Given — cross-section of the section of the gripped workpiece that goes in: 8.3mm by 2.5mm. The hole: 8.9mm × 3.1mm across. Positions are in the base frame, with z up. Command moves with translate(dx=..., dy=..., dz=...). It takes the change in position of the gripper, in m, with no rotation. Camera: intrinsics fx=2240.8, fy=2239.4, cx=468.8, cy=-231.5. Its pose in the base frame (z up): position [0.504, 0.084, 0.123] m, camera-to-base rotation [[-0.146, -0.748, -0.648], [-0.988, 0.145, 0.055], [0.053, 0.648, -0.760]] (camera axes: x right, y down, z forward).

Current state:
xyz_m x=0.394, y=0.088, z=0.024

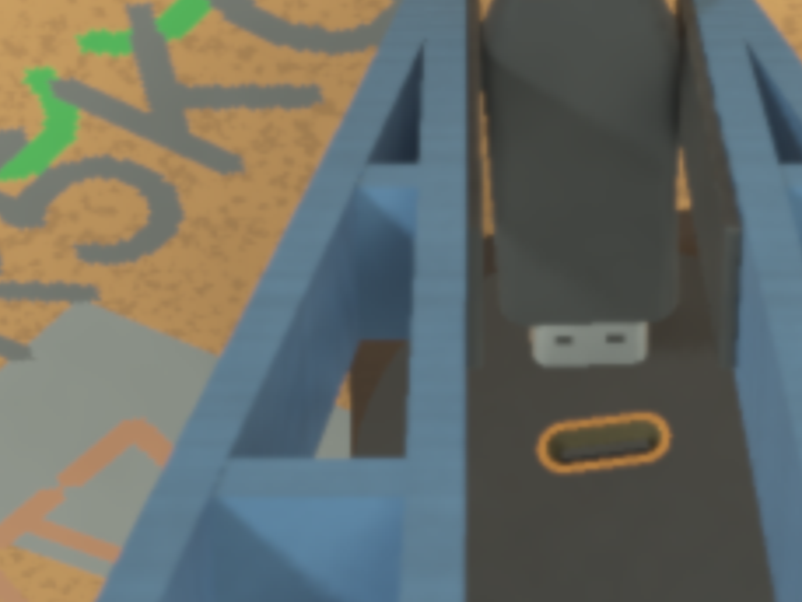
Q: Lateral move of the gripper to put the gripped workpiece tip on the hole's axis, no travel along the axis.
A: translate(dx=0.000, dy=0.000, dz=-0.001)
